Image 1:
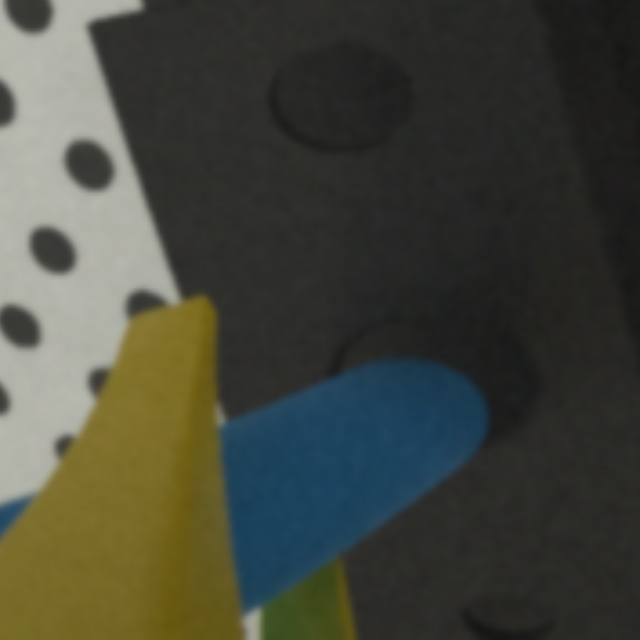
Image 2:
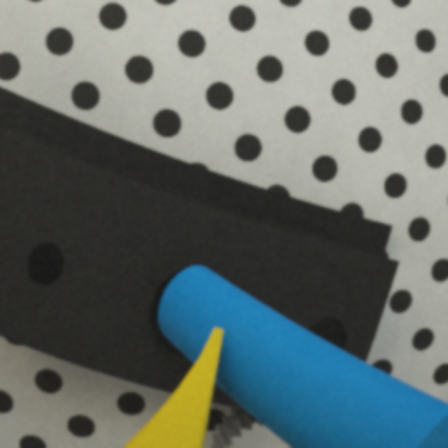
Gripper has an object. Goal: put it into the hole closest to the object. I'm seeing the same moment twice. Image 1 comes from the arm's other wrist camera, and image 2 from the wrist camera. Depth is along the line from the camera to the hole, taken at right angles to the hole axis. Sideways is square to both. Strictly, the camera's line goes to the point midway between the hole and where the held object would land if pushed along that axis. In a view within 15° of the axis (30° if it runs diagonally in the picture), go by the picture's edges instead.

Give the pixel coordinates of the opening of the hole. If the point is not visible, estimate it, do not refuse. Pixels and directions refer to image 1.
[432, 387]
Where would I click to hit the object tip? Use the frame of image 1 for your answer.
[396, 422]
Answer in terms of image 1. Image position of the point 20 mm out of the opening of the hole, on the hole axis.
[381, 476]
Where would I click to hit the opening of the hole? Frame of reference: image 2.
[188, 313]
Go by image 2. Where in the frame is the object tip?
[188, 304]
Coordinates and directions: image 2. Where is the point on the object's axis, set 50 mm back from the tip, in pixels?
[300, 387]
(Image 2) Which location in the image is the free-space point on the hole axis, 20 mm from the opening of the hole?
[198, 335]
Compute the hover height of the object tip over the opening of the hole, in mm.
5 mm
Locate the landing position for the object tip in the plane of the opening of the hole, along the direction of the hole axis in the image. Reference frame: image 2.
[186, 299]
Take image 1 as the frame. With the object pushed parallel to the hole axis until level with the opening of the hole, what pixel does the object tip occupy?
[408, 402]
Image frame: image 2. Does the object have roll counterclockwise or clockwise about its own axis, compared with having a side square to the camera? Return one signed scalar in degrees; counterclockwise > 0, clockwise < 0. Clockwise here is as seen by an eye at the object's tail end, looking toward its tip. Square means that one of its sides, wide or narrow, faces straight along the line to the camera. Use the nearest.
25
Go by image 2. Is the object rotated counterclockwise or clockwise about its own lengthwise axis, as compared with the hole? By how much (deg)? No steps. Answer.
0°
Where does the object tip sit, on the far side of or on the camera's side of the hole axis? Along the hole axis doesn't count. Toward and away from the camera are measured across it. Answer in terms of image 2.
camera's side
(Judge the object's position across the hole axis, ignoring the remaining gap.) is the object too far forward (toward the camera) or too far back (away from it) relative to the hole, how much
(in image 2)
too far forward, 4 mm
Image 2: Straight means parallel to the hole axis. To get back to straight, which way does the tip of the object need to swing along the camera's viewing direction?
Away from the camera
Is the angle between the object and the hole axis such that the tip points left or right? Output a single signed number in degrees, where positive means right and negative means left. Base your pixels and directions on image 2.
-15
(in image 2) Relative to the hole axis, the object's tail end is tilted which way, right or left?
right
